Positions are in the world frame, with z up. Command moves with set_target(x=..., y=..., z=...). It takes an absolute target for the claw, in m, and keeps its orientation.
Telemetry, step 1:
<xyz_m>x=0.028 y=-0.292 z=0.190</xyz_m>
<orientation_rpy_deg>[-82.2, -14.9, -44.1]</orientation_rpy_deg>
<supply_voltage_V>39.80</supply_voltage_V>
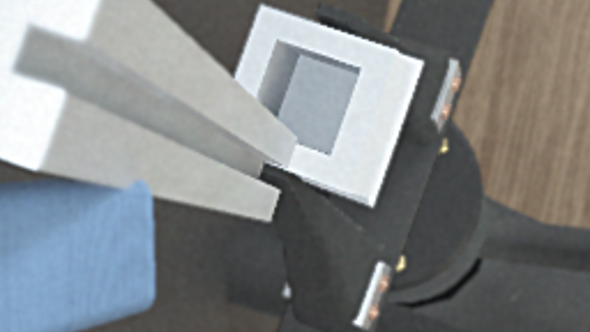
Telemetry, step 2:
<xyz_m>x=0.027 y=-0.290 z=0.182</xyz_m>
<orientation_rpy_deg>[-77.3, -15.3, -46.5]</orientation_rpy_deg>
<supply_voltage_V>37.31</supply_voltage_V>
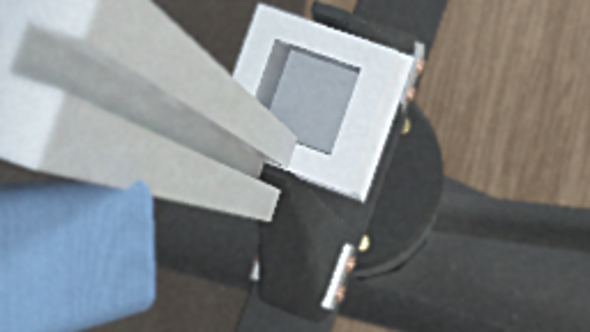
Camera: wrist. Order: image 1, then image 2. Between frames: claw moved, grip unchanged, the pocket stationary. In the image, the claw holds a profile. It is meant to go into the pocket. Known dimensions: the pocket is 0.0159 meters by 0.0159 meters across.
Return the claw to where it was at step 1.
set_target(x=0.028, y=-0.292, z=0.190)
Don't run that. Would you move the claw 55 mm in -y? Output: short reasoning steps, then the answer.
Now at x=0.027 y=-0.290 z=0.182
Move by x=0.000 y=-0.055 z=0.000
x: 0.027 + 0.000 = 0.027
y: -0.290 - 0.055 = -0.345
z: 0.182 + 0.000 = 0.182
Answer: set_target(x=0.027, y=-0.345, z=0.182)
